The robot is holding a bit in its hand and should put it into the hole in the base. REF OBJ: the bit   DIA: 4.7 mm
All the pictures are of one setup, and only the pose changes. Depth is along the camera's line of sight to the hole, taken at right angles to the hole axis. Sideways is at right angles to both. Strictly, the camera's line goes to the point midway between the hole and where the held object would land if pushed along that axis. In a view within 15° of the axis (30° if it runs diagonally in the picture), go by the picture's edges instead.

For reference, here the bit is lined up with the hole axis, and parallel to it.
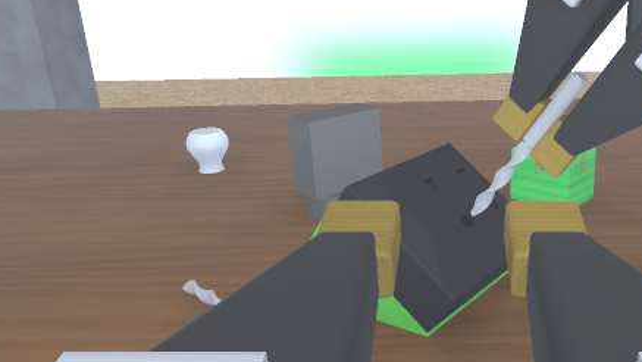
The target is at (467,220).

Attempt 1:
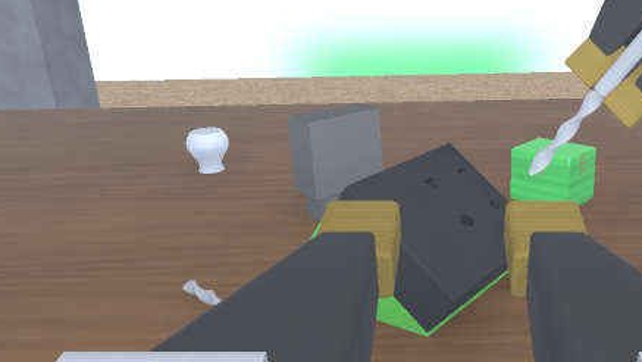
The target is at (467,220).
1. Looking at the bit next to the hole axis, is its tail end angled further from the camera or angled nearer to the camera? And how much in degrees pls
5 deg further
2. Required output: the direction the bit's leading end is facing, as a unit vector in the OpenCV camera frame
[-0.54, 0.67, 0.52]

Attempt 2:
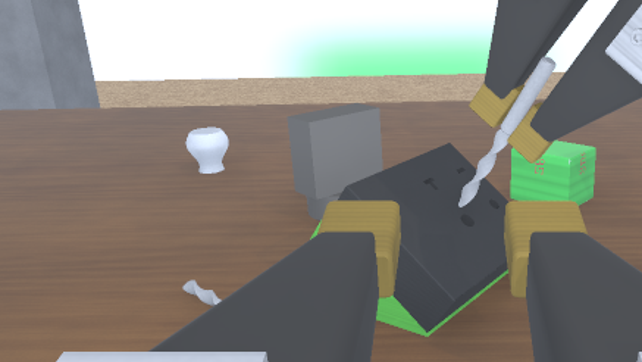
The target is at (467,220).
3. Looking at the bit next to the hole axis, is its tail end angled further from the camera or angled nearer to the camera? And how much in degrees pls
0 deg
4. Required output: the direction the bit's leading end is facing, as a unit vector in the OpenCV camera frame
[-0.42, 0.69, 0.59]

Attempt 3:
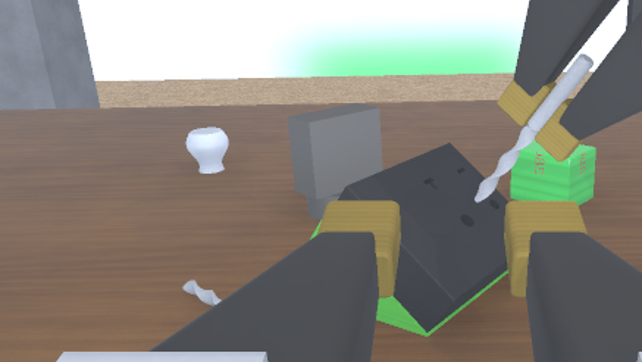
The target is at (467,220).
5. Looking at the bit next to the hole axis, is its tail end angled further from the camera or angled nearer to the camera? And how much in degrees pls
0 deg
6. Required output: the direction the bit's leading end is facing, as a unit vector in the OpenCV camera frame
[-0.49, 0.64, 0.59]

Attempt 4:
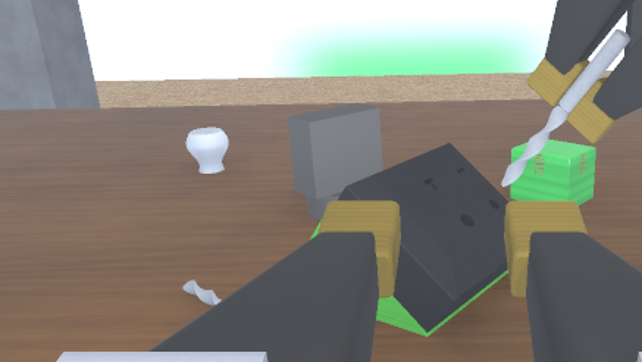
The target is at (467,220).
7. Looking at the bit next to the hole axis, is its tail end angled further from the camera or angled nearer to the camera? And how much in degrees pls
0 deg
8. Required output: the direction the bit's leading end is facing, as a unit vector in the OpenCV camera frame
[-0.49, 0.64, 0.59]

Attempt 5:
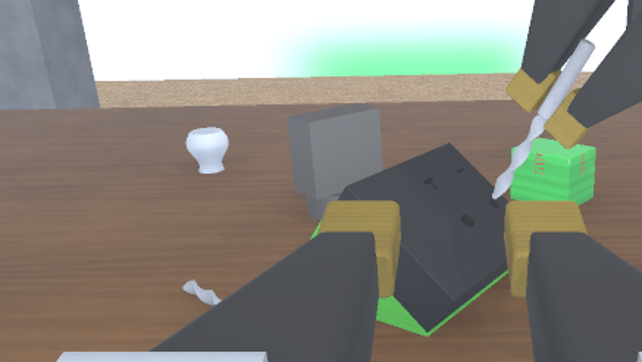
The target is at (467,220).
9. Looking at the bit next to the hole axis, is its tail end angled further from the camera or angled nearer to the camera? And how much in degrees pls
5 deg further
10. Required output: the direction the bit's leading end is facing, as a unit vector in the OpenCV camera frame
[-0.43, 0.74, 0.51]

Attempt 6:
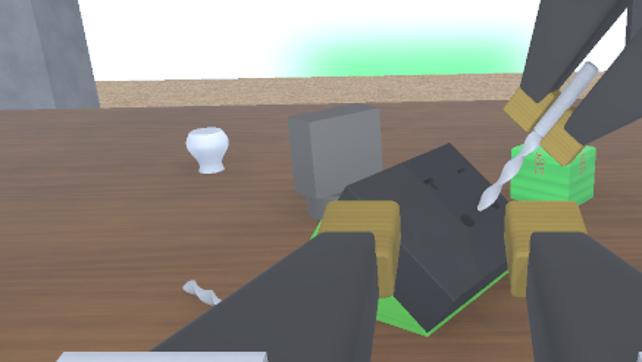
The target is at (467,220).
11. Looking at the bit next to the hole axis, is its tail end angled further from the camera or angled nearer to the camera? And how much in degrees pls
11 deg further
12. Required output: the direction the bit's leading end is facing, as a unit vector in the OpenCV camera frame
[-0.55, 0.71, 0.43]
